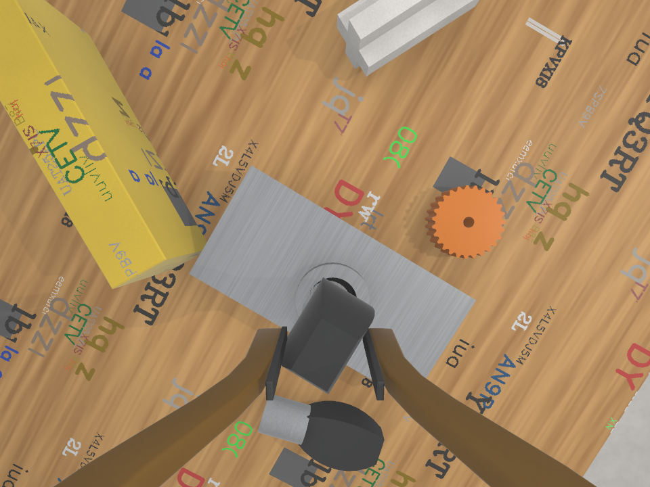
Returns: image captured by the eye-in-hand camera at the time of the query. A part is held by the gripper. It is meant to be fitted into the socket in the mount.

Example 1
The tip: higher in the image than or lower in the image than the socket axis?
higher
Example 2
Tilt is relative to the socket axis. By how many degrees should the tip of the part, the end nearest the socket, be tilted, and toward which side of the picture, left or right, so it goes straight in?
1.5° to the left
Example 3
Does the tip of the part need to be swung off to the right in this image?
No.
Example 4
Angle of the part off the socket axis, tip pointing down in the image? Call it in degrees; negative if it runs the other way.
3.6
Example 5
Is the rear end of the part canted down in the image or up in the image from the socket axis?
up
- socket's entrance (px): [332, 301]
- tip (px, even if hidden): [328, 302]
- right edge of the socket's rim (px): [356, 301]
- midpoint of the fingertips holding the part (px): [324, 333]
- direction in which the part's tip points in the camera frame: [0.03, -0.01, 1.00]
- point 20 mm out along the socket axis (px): [333, 313]
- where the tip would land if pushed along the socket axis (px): [328, 298]
